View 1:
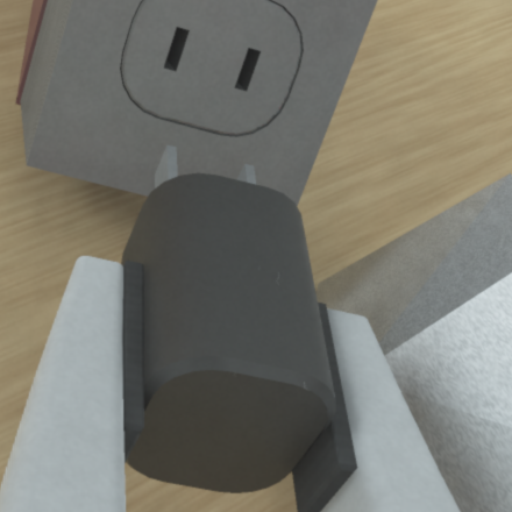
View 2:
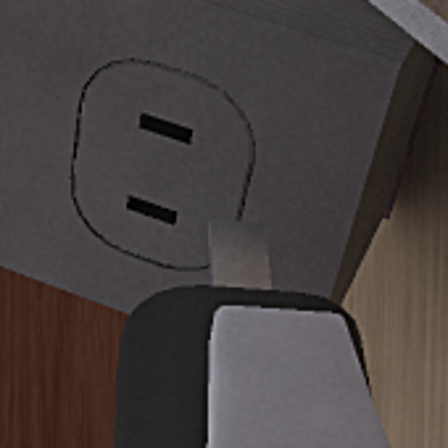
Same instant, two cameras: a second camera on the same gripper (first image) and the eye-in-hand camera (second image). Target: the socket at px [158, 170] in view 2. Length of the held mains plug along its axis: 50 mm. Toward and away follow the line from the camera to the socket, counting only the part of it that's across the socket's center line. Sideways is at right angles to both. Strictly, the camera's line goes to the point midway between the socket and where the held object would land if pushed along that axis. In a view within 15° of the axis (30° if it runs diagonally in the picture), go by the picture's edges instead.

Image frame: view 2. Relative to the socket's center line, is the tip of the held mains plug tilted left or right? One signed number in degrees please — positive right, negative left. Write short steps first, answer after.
Tip at (228, 266)
10 mm back along its center line: (232, 323)
If it were straight, that would be at (198, 314)
The difference has a component of 32.5 px right
At about 8.92 px/mm, that's 32.5 / 8.92 = 3.6 mm
Its tail end leans asin(3.6 / 10) = 21° that way, so its tip points left
So: -21
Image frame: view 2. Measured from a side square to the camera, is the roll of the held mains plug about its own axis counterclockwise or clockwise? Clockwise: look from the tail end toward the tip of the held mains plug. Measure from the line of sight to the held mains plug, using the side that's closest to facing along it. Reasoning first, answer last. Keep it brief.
Across its tip, its midline runs from (201, 264) to (254, 268)
Square to the camera, that would run from (201, 268) to (255, 264)
So it's rolled about 11° clockwise
So: clockwise
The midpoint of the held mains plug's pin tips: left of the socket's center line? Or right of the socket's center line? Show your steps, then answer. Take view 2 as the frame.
Tip at (228, 266), socket at (158, 170)
Gap along the axis ≈ 14.4 mm
Pushed straight in, it lands at (266, 204)
Its miss has a component of 108.1 px right
Scale that way ≈ 7.86 px/mm
Offset = 108.1 / 7.86 = 13.8 mm
So: right
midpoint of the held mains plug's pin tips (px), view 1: (203, 169)
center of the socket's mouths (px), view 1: (212, 59)
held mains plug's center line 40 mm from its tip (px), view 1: (219, 370)
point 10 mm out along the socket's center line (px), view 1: (225, 72)
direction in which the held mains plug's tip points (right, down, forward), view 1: [0.03, -0.68, 0.73]
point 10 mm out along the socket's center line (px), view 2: (128, 210)
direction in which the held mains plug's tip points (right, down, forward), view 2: [0.03, -0.68, 0.73]
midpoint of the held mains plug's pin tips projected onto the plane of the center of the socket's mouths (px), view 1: (186, 142)
